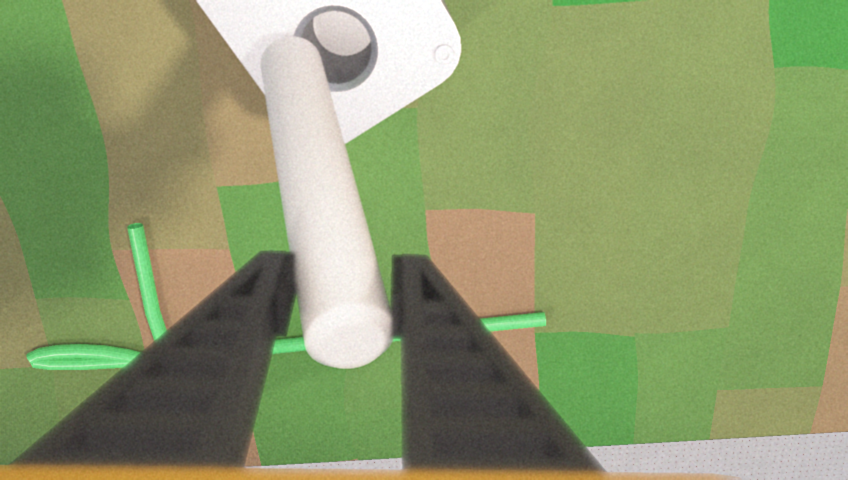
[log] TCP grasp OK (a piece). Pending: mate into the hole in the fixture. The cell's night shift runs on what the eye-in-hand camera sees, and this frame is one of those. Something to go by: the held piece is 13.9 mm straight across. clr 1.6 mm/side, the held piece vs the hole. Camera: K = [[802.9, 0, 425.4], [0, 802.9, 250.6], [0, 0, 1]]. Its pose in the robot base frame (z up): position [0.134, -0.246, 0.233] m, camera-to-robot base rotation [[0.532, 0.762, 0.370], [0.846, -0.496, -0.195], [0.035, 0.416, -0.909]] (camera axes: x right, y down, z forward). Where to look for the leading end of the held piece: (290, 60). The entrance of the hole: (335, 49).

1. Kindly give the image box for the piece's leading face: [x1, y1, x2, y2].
[268, 40, 312, 79]
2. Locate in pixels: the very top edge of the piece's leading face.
(289, 40)
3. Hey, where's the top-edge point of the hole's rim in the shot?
(333, 12)
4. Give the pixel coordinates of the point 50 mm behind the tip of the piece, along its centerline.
(318, 189)
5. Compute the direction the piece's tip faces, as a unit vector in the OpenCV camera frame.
[-0.23, -0.65, 0.72]
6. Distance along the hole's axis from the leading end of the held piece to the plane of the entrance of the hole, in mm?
Hard to tell from nearly end-on: roughly 0 to 12 mm. A look from the side would settle it.
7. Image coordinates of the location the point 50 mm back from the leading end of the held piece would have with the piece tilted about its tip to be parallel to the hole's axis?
(256, 117)
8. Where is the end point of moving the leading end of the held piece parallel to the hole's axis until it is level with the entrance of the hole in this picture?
(292, 57)
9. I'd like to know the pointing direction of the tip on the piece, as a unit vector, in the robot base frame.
[-0.35, -0.01, -0.94]
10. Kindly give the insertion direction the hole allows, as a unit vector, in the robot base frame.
[0.00, 0.00, -1.00]
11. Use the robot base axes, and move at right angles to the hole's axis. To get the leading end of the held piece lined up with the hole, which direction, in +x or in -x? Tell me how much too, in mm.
+x, 4 mm
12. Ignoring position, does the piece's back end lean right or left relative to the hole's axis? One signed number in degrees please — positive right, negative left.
11
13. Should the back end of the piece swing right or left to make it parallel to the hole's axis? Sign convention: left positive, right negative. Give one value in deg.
11
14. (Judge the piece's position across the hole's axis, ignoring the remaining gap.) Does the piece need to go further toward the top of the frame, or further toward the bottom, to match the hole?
Further toward the top
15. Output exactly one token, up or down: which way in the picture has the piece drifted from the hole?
down
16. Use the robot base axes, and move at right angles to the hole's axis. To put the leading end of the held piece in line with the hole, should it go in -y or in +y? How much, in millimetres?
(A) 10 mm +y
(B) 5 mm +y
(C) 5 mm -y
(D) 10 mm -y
A
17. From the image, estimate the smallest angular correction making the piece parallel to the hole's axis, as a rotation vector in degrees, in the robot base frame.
[1, -20, 0]
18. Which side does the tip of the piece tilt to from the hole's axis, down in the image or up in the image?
up
